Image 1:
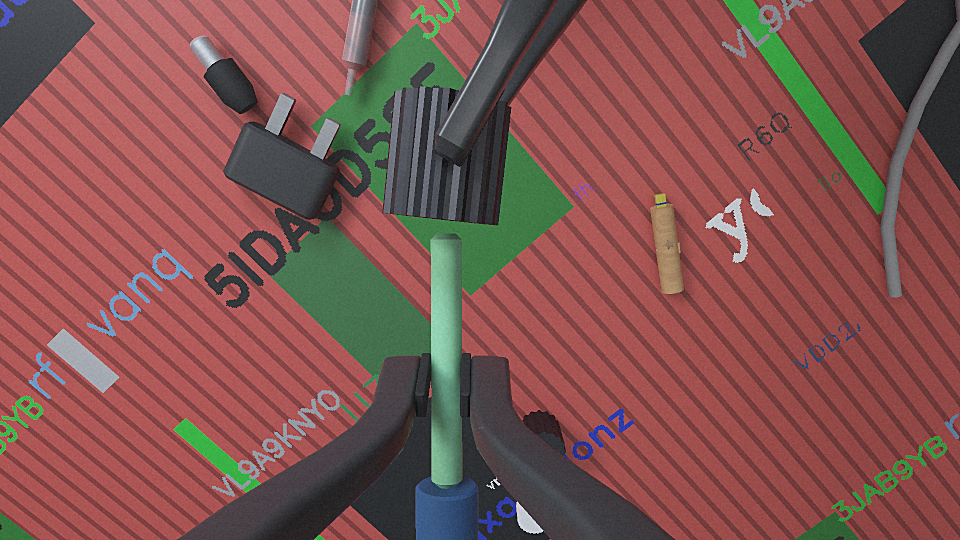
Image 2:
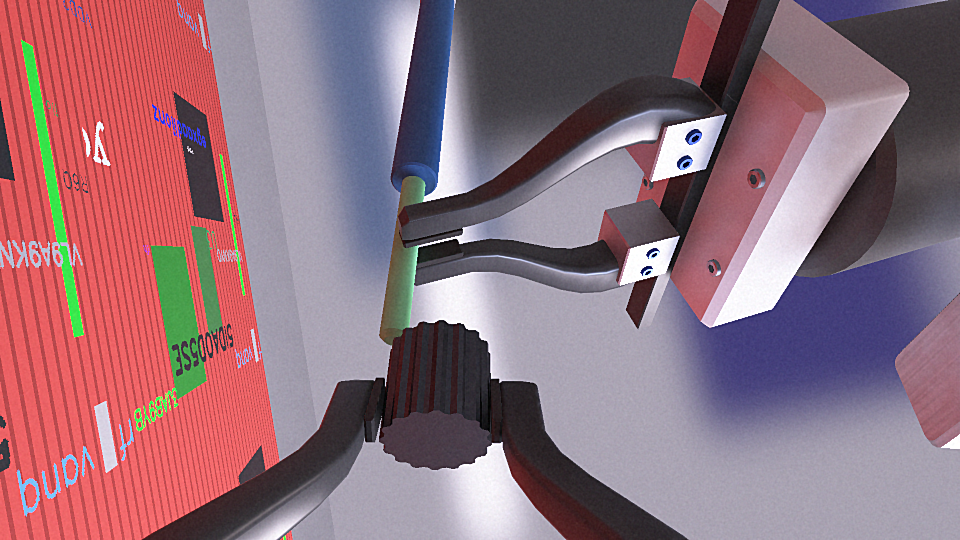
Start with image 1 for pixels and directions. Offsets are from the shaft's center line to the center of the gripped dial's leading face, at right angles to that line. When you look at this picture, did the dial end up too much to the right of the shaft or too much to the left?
left

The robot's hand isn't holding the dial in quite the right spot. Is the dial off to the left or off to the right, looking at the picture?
It's off to the left.

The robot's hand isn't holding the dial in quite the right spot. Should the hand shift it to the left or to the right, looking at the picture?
It should shift it to the right.

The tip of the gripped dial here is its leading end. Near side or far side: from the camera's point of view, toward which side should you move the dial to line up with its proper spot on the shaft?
Far side

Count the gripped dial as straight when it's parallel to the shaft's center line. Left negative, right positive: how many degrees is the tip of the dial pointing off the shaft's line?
-6°

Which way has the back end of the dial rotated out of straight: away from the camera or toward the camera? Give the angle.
Toward the camera, 2°

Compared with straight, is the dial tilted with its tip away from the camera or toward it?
It's tilted with its tip away from the camera.

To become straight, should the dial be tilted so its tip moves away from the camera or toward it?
It should be tilted so its tip moves toward the camera.
